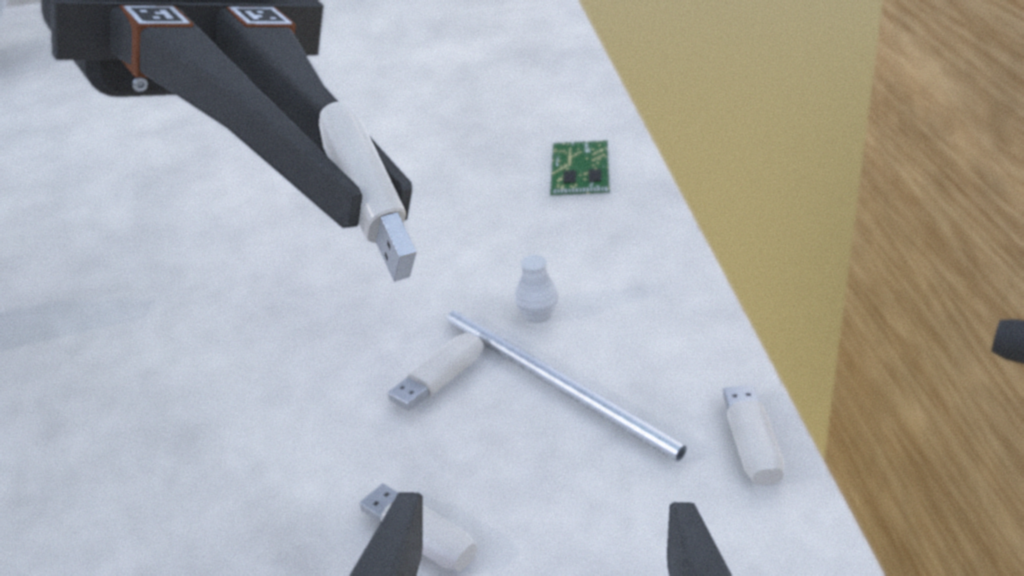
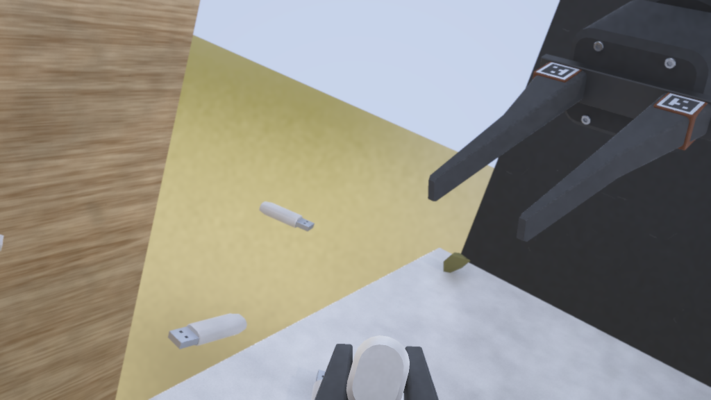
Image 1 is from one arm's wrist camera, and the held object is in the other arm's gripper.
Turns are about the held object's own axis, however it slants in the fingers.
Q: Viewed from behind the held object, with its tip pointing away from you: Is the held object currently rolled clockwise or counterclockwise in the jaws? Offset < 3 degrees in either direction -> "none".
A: Clockwise
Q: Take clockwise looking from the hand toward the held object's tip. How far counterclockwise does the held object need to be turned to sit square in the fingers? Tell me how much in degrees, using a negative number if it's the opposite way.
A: 14
